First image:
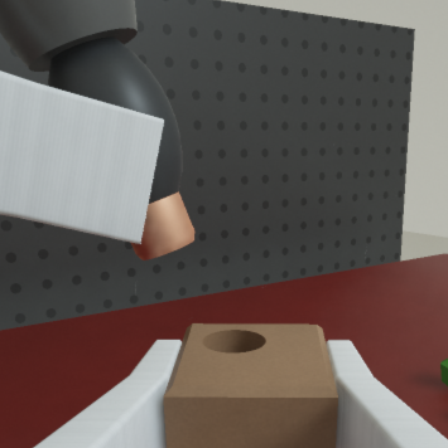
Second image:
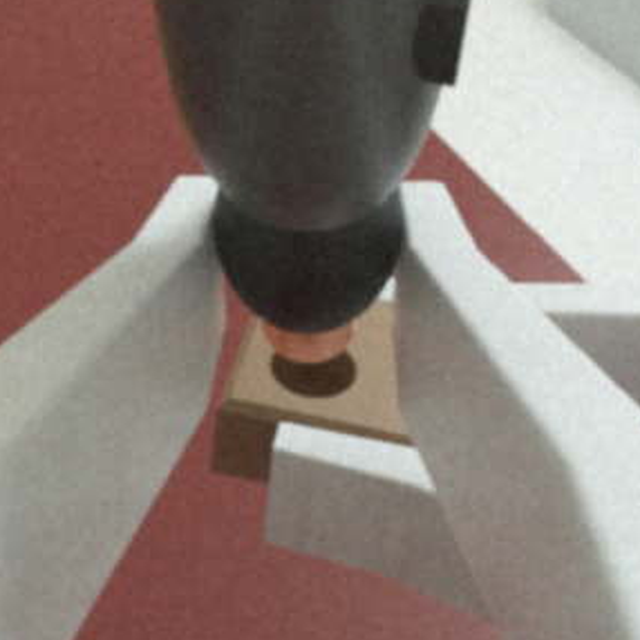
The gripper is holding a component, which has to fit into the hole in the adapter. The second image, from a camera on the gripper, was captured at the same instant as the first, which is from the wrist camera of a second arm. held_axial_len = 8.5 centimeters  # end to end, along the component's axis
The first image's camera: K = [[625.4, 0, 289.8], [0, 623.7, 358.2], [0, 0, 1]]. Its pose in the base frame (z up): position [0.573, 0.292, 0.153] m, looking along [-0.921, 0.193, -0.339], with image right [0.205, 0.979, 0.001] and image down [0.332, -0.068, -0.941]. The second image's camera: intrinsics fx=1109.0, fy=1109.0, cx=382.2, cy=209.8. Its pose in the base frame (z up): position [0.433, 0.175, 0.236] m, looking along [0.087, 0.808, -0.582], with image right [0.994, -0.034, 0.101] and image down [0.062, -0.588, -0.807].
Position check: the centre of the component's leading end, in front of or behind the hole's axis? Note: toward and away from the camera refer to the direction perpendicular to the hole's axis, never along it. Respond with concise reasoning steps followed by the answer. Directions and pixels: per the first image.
The first image: tip at [168, 249], hole at [234, 340]
The second image: tip at [309, 325], hole at [313, 366]
Let g be the gap along the axis, d the offset away from the first image's camera, and s the offset to the right in the first image
s ≈ -13.6 mm
In the first image it looks 19.7 mm out along the axis: 0.93 g + 0.36 d + 0.02 s = 19.7
In the second image it looks -1.6 mm across the axis (right is positive): -1.0 d - 0.04 s = -1.6
Solving: g = 20.6 mm, d = 2.1 mm
So: Behind
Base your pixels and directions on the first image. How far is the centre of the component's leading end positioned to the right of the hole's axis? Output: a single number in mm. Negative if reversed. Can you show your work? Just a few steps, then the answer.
Tip at [168, 249], hole at [234, 340]
Gap along the axis ≈ 20.7 mm
Pushed straight in, it lands at [173, 339]
Its miss has a component of 60.6 px to the left
Scale that way ≈ 4.45 px/mm
Offset = 60.6 / 4.45 = 13.6 mm
So: -13.6
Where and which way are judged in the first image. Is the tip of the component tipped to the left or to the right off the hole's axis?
Right
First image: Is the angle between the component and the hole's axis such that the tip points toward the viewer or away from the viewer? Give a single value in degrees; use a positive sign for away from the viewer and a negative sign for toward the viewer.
-5
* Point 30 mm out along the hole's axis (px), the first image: [231, 206]
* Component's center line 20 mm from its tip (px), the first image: [129, 157]
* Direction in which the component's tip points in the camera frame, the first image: [0.33, 0.88, 0.33]
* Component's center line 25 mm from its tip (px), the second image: [308, 228]
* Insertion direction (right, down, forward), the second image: [-0.16, 0.80, 0.57]
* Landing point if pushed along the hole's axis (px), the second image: [293, 426]
